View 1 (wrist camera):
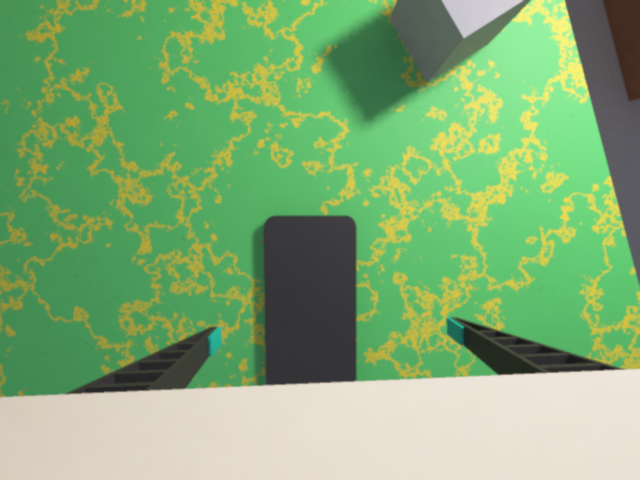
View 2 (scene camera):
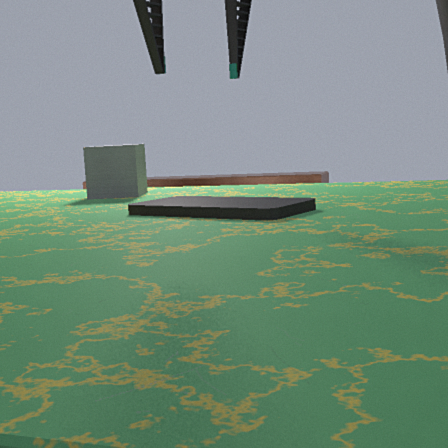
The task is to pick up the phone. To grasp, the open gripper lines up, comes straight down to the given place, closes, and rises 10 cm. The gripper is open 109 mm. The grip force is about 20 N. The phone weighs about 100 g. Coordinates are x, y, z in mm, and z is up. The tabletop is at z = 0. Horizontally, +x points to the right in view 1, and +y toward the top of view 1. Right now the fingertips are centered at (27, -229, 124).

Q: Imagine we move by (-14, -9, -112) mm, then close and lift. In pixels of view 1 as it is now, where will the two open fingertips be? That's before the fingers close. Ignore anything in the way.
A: (244, 298) and (372, 294)

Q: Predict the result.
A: The fingers miss it, and close on air.
